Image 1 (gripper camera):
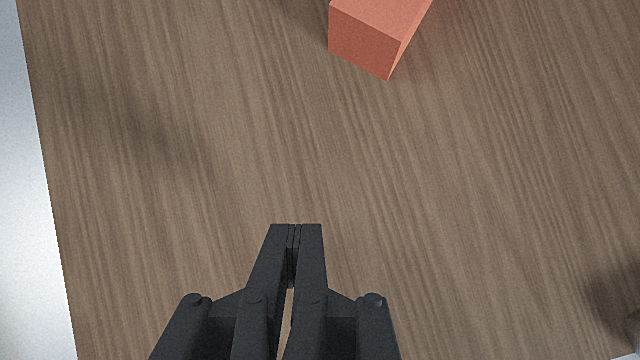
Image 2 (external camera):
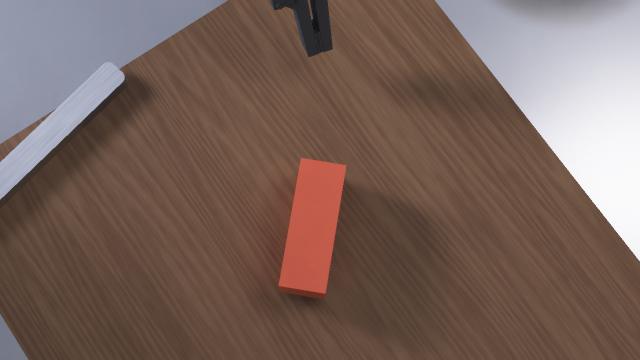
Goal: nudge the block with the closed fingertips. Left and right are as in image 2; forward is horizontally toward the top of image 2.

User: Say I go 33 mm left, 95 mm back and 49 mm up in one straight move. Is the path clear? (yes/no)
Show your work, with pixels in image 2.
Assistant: Path of the gripper's tip: (317, 46) to (267, 155)
Height above the table: 34 mm to 84 mm
Nothing is in the way.
Answer: yes
